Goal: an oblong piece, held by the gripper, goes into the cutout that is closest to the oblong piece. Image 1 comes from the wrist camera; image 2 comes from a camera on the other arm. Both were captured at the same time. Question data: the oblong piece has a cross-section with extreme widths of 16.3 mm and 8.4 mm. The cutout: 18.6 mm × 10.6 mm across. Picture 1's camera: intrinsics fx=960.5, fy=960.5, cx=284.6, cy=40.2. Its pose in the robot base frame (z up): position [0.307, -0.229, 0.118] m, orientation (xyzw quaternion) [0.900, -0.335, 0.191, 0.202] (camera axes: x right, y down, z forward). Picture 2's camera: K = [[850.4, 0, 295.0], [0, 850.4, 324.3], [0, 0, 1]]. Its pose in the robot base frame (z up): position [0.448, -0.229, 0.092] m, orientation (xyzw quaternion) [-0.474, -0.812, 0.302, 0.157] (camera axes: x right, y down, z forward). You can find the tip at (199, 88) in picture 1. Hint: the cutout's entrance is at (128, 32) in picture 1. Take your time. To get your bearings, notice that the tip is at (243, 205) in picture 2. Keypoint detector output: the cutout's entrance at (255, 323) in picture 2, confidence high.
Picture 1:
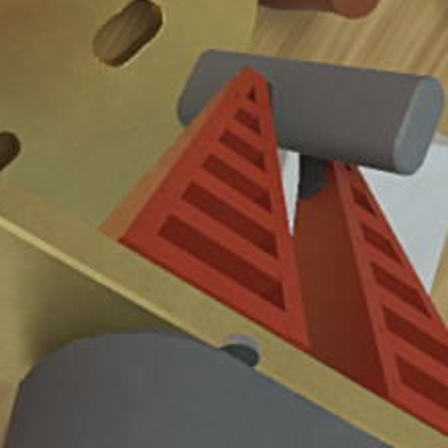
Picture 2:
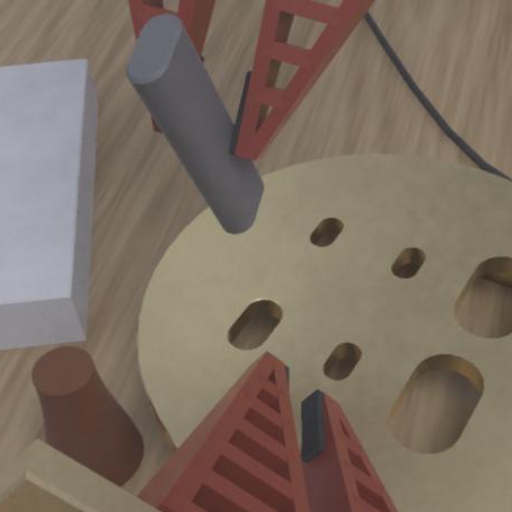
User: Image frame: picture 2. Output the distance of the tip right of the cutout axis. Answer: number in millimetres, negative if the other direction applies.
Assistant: 0
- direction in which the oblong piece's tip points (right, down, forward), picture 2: [0.26, 0.43, 0.86]
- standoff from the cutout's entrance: 41 mm

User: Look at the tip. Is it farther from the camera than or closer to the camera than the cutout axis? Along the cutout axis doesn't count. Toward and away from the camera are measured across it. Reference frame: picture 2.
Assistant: farther

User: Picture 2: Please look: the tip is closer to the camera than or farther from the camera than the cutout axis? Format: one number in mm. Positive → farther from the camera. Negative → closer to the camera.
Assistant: 1

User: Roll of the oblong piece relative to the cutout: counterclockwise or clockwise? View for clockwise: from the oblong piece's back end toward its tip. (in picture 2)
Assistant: counterclockwise

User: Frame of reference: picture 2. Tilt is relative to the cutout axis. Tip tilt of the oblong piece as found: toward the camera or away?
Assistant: As found, the tip is tilted 12° away from the camera.
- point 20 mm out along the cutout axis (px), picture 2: (250, 272)
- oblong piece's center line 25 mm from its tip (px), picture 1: (294, 104)
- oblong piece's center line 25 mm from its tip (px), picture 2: (205, 139)

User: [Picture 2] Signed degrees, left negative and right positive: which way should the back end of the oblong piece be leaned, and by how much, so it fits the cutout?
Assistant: +15°

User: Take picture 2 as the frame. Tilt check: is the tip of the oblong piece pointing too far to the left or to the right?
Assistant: right
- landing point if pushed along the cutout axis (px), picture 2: (255, 319)
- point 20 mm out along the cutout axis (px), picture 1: (161, 54)
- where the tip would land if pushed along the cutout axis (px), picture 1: (126, 38)

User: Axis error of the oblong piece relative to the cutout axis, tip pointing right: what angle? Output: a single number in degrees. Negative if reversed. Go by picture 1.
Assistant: -17

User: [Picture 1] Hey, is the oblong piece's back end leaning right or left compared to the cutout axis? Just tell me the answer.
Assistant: right

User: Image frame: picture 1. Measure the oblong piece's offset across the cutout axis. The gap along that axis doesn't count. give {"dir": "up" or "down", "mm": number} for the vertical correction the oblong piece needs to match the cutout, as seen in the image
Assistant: {"dir": "up", "mm": 1}
